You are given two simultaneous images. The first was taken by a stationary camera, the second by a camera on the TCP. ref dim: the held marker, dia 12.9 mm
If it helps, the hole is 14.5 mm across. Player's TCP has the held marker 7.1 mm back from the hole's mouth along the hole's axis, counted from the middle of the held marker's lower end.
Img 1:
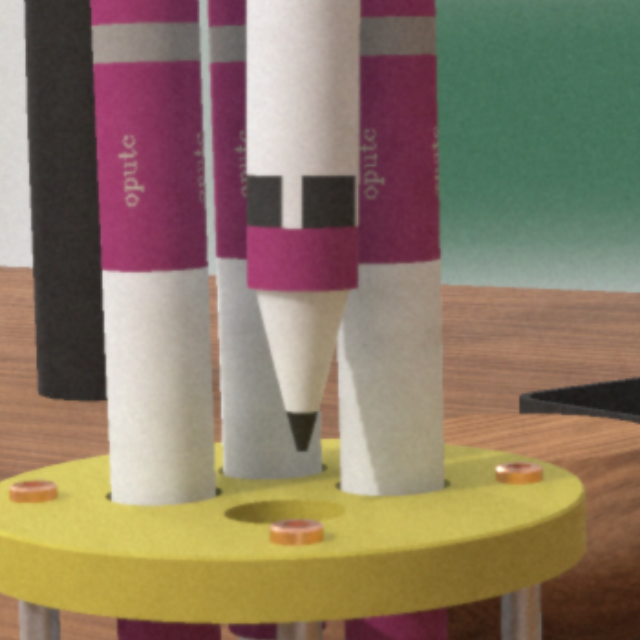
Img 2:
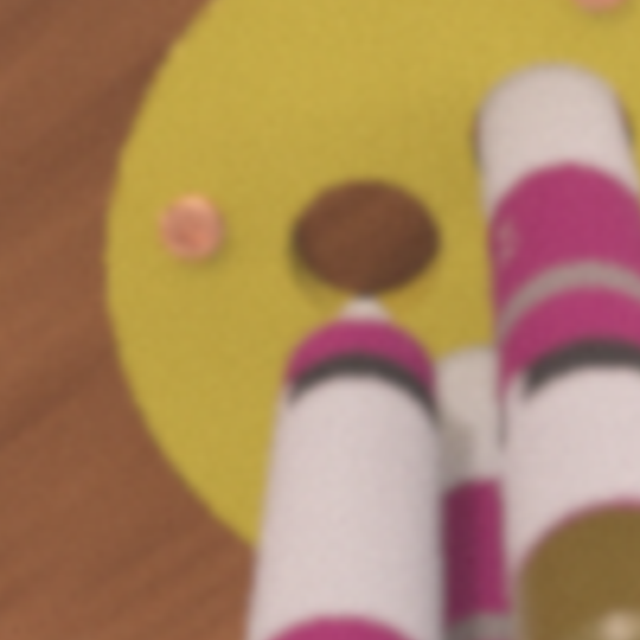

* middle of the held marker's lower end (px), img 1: [302, 450]
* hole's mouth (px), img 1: [285, 511]
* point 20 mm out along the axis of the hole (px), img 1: [280, 342]
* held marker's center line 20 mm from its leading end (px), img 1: [302, 280]
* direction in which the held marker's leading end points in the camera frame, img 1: [0.00, 0.99, 0.13]
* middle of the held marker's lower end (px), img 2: [365, 300]
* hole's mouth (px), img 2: [365, 251]
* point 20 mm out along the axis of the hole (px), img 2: [359, 327]
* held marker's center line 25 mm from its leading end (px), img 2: [358, 415]
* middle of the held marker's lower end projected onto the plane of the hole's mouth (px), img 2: [367, 274]
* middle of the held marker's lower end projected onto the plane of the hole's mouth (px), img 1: [303, 509]
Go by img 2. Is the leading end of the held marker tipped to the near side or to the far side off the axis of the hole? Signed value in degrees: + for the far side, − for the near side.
-2
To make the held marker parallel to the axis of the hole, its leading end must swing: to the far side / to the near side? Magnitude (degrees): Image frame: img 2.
2° to the far side
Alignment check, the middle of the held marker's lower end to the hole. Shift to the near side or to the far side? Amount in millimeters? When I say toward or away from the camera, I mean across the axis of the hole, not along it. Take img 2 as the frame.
2.3 mm to the near side
